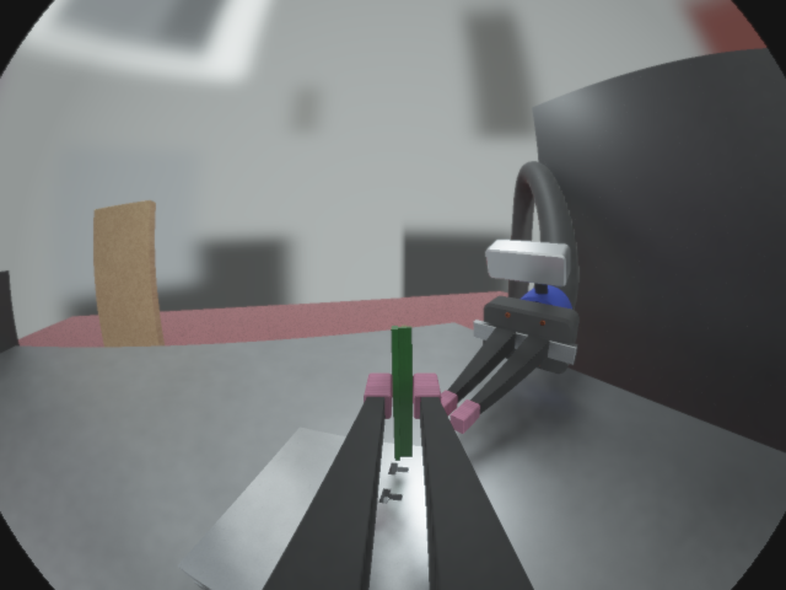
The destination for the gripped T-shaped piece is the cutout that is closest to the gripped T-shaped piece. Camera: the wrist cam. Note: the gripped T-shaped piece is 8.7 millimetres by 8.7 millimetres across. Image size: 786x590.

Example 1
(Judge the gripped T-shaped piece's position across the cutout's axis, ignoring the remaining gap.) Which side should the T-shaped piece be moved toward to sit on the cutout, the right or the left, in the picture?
left
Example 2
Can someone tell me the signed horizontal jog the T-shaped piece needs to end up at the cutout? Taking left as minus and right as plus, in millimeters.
-2.1 mm
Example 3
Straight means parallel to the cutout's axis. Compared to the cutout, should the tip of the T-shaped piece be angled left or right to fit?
Left.
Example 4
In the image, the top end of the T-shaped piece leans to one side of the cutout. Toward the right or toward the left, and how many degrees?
Toward the left, 2.0°
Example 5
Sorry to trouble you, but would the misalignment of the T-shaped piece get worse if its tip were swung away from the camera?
No
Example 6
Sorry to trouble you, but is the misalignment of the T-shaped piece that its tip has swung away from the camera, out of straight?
No
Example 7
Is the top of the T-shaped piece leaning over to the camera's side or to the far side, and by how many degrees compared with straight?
To the far side, 4.8 degrees.
